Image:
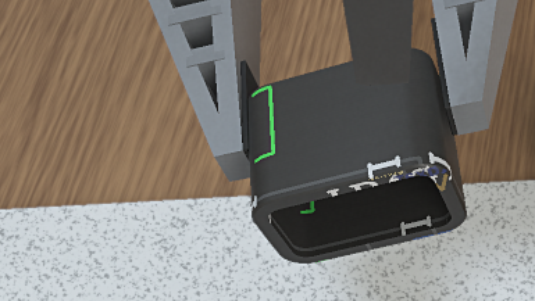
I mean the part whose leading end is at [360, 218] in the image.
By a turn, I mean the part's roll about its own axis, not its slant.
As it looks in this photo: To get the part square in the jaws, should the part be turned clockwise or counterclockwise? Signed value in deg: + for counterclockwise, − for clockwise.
-4

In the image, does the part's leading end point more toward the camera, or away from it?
Toward
